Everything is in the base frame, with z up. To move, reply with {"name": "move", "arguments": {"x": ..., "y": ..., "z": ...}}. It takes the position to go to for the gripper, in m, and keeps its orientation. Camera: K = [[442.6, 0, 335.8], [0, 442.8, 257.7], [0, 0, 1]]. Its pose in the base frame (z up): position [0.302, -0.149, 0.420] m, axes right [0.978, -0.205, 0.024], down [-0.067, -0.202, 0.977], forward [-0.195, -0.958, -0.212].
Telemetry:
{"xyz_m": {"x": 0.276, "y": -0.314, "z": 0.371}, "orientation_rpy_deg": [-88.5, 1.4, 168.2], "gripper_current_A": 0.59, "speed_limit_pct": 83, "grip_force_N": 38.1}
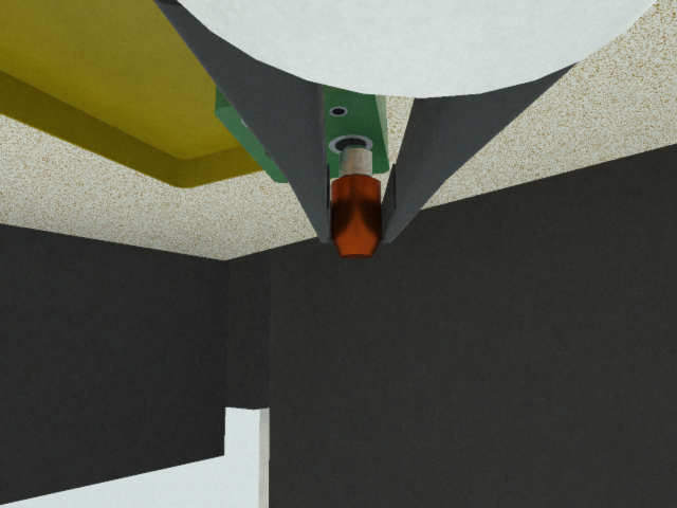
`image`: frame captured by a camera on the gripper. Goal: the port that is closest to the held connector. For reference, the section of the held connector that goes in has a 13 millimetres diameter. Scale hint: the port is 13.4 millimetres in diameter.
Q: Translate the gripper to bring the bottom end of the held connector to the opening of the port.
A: {"name": "move", "arguments": {"x": 0.273, "y": -0.322, "z": 0.365}}
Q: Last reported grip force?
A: 38.1 N
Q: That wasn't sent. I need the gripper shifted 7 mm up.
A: {"name": "move", "arguments": {"x": 0.276, "y": -0.314, "z": 0.378}}
